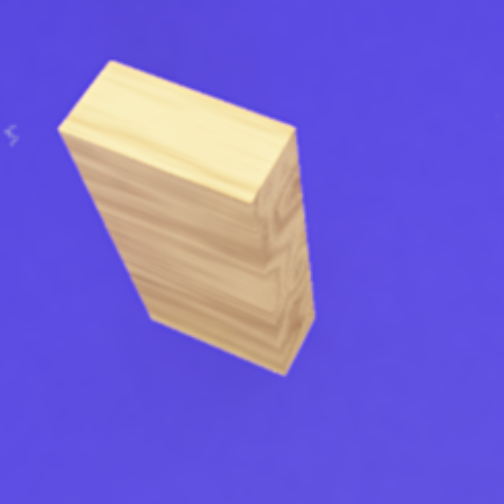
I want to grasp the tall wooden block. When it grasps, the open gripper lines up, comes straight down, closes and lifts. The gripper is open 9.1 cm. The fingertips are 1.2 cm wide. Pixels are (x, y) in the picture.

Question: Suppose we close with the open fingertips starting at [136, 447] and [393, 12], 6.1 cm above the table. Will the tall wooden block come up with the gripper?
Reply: Yes.
